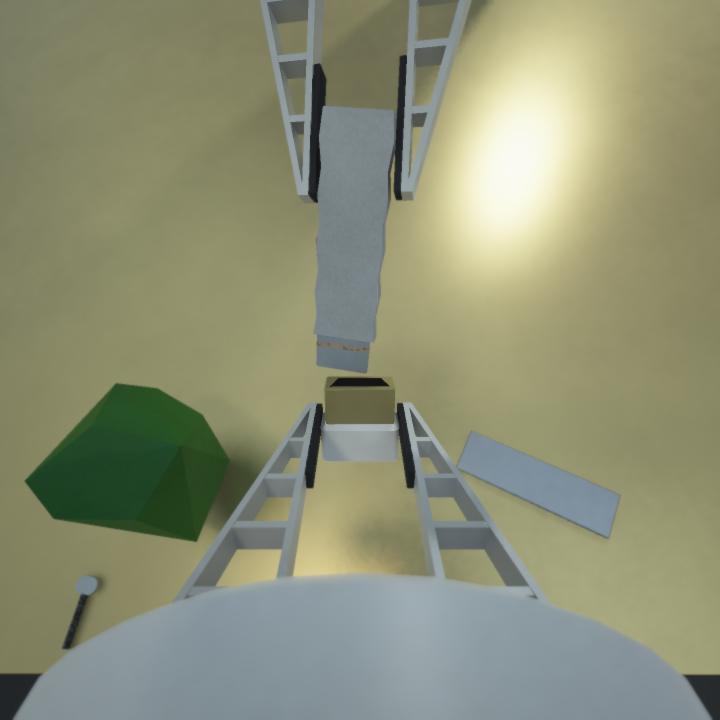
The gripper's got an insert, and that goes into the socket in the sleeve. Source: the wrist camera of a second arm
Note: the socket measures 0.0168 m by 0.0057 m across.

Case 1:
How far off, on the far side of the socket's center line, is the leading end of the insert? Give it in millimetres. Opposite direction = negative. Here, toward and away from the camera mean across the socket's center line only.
+7.4

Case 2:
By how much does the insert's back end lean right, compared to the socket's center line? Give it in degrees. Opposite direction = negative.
+5

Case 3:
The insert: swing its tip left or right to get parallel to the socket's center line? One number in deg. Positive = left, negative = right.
-5

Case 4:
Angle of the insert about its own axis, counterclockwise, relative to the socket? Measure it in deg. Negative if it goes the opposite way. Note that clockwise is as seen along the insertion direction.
-11

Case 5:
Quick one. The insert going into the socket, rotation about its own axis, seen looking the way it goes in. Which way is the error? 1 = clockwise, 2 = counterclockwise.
1

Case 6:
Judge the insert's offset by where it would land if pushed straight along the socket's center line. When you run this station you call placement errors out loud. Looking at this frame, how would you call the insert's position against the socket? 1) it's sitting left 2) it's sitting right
1

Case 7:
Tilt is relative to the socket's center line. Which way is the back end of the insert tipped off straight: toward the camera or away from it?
The back end is tipped toward the camera.

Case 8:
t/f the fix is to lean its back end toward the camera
false
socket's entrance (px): (359, 382)
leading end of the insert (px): (343, 366)
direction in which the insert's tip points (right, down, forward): [-0.07, 0.89, 0.45]
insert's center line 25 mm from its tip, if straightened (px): (341, 282)
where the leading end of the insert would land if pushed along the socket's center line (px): (343, 371)
